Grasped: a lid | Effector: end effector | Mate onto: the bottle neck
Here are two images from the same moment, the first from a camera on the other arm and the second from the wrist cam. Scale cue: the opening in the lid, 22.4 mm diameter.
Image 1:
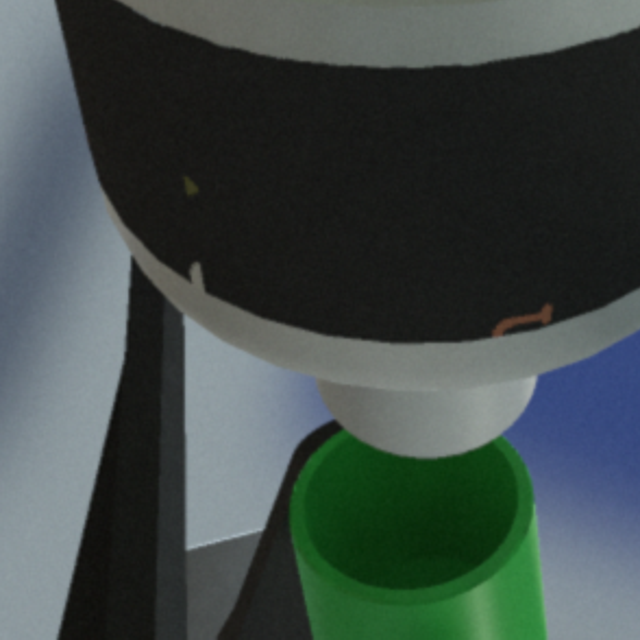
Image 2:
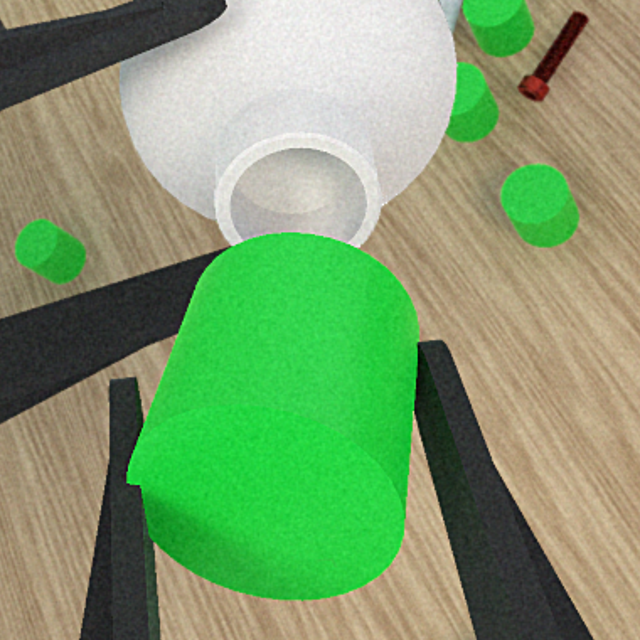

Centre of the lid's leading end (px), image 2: [303, 325]
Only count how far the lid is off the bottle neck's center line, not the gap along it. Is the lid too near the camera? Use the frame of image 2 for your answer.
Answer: No
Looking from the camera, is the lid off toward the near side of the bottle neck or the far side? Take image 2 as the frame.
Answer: Far side
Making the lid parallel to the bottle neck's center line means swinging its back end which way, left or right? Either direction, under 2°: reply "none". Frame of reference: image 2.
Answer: Right
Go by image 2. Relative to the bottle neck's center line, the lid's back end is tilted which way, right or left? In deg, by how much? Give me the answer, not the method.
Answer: Left, 11°
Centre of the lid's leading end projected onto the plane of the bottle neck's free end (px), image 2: [294, 222]
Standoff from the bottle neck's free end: 21 mm
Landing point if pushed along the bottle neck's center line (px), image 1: [405, 373]
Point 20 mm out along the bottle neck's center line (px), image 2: [307, 305]
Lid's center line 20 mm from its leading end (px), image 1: [430, 627]
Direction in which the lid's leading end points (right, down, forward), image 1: [-0.13, -0.89, -0.44]
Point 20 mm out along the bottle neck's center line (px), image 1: [428, 481]
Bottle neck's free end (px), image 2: [298, 207]
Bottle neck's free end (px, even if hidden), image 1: [425, 361]
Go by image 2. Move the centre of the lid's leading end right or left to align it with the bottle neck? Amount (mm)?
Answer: Right, 1 mm
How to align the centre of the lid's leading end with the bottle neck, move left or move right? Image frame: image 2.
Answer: Right
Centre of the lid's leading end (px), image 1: [410, 497]
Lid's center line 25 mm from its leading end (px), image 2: [264, 497]
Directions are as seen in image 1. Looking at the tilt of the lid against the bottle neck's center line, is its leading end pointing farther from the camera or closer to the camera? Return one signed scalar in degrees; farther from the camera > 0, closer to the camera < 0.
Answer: 10
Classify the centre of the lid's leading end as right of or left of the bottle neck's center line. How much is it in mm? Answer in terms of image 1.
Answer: Left, 2 mm
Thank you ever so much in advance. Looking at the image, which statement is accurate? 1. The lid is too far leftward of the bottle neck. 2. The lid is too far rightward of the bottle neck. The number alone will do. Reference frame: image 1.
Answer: 1
